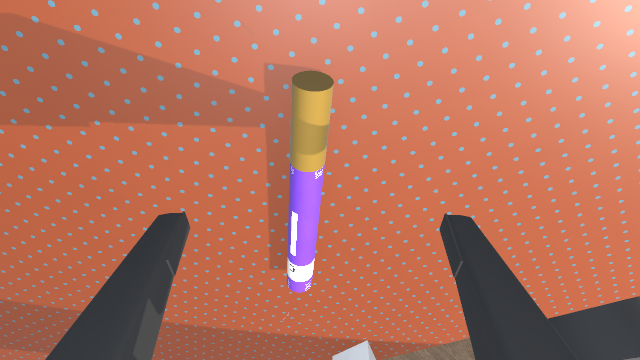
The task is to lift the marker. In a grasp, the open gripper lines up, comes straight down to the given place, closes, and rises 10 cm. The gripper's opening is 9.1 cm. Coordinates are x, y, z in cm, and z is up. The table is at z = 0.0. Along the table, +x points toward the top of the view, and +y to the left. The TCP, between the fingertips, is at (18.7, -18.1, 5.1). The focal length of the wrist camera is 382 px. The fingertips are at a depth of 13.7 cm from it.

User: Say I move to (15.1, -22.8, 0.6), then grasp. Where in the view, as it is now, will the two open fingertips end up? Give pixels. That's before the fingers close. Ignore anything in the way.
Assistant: (319, 200) and (496, 201)

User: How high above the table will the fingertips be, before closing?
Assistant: 0.6 cm

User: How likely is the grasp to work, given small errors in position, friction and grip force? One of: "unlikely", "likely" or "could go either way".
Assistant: unlikely

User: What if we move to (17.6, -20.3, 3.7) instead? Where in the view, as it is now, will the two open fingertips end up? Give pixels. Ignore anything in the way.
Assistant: (256, 210) and (479, 211)

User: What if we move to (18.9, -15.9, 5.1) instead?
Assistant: (123, 217) and (379, 219)

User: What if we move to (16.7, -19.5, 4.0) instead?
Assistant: (240, 231) and (459, 232)

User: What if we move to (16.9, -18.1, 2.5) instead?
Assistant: (212, 201) and (418, 202)
